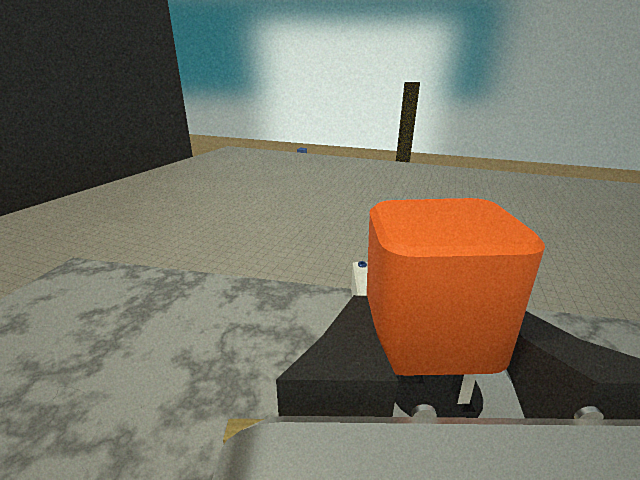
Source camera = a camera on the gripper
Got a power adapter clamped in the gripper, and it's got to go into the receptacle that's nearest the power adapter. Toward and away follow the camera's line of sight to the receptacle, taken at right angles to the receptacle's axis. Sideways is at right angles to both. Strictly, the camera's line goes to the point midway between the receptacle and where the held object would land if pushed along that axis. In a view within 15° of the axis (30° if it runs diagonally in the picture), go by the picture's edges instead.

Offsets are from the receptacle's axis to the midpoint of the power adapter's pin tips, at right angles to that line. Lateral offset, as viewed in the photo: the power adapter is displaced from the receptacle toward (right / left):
Left
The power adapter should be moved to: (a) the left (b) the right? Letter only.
b
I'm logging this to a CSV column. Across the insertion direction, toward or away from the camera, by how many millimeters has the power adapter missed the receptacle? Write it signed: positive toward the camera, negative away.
5.0
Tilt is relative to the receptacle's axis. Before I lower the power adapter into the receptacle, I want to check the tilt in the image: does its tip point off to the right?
Yes
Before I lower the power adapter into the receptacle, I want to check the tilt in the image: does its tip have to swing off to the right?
No
